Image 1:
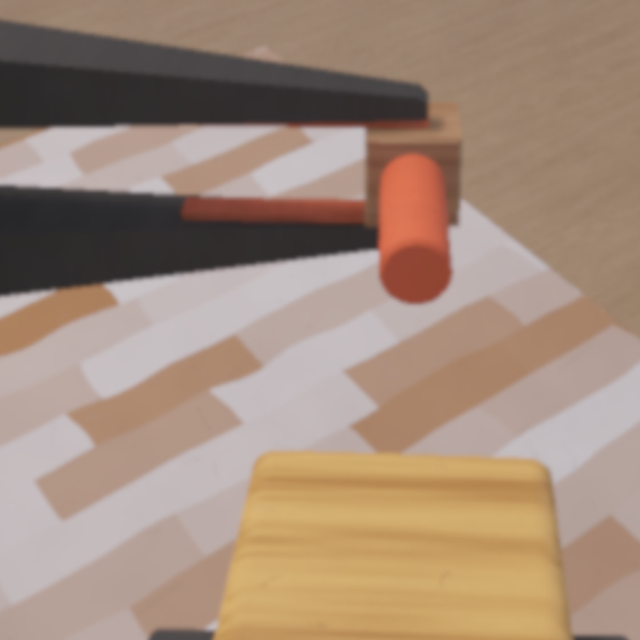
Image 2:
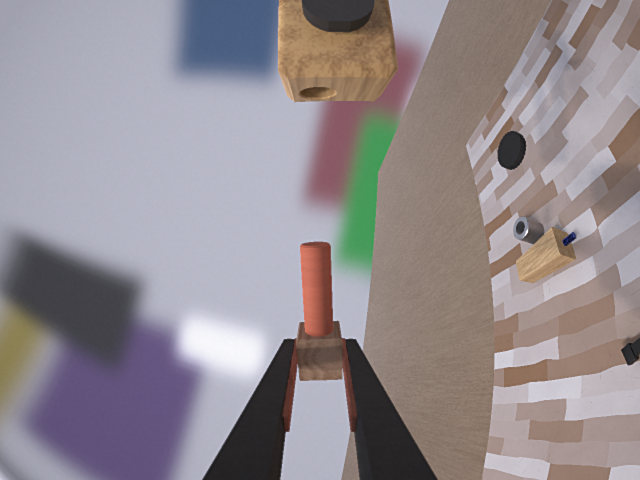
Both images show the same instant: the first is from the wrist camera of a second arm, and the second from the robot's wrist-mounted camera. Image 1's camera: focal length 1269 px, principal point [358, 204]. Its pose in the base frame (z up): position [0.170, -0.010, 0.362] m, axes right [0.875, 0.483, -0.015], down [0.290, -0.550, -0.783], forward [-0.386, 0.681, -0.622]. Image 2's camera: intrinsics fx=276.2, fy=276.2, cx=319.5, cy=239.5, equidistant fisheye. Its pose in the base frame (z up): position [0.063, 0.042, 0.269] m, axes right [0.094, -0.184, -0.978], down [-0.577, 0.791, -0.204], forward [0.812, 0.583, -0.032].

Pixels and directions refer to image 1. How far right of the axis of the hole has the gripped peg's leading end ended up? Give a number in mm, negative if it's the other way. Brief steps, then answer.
Tip at [415, 274], hole at [430, 529]
Gap along the axis ≈ 41.6 mm
Pushed straight in, it lands at [406, 510]
Its miss has a component of 25.5 px left
Scale that way ≈ 12.09 px/mm
Offset = 25.5 / 12.09 = 2.1 mm
=> -2.1
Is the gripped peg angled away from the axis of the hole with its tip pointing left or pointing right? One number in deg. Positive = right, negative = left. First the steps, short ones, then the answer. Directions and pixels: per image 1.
Tip at [415, 274]
30 mm back along its center line: [412, 171]
If it were straight, that would be at [420, 169]
The difference has a component of 7.9 px left
At about 7.48 px/mm, that's 7.9 / 7.48 = 1.1 mm
Its rear end leans asin(1.1 / 30) = 2° that way, so its tip points right
=> +2
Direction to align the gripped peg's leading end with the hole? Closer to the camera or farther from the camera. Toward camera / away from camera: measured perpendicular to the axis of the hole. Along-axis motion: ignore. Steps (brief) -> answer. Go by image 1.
Image 1: tip at [415, 274], hole at [430, 529]
Image 2: tip at [315, 243], hole at [317, 93]
Let g be the gap along the axis, d the offset away from image 1's camera, and s the offset to the right in image 1
s ≈ -2.1 mm
In image 1 it looks 27.7 mm out along the axis: 0.63 g - 0.78 d - 0.01 s = 27.7
In image 2 it looks 38.4 mm out along the axis: 0.94 g + 0.34 s = 38.4
Solving: g = 41.6 mm, d = -1.9 mm
=> farther
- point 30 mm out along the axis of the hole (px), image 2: [321, 199]
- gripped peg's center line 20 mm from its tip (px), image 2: [318, 312]
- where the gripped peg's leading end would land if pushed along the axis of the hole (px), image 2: [310, 91]
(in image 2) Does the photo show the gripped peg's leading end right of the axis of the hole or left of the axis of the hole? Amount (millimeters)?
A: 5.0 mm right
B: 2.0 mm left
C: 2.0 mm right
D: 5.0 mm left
B
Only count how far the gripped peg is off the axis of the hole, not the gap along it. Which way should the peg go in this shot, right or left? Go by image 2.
It should go right.
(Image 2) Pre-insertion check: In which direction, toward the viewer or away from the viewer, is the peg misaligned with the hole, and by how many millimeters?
Toward the viewer, 2.1 mm
